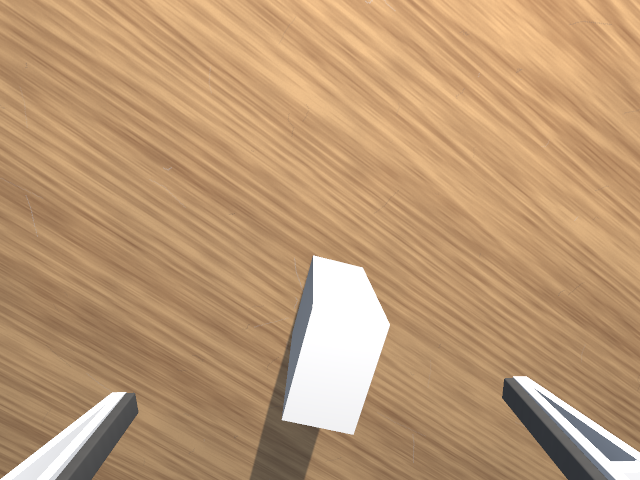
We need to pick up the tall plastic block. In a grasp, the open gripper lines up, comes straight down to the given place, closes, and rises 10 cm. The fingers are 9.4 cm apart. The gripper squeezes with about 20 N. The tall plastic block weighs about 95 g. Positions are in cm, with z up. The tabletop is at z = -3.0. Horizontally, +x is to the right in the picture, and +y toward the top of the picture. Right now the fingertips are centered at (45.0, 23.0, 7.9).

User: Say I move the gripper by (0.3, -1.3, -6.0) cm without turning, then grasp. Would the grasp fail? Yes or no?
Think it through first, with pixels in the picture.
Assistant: Open fingertips: (219, 332) and (431, 324)
Their height above the table: 4.9 cm
Way in: clear.
The fingers overlap it by 2.1 cm from their tips.
Width at the pads: 3.2 cm
Once gripped, the pads press on it about 10° from head-on.
Weight: about 95 g
Center of mass: (329, 329), 0.8 cm horizontally from the middle of where it's gripped
The pads can hold that.
Answer: No

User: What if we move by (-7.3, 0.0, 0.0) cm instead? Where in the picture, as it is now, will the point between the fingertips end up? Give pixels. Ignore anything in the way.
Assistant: (33, 398)

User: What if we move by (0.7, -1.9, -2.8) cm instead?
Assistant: (338, 387)

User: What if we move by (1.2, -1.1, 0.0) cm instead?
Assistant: (365, 429)

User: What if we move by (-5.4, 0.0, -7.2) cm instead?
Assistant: (202, 291)

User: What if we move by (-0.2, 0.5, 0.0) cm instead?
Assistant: (312, 377)

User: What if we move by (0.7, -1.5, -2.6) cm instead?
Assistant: (338, 380)

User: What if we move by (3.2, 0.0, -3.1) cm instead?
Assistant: (410, 334)

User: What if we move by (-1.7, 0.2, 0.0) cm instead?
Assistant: (255, 387)
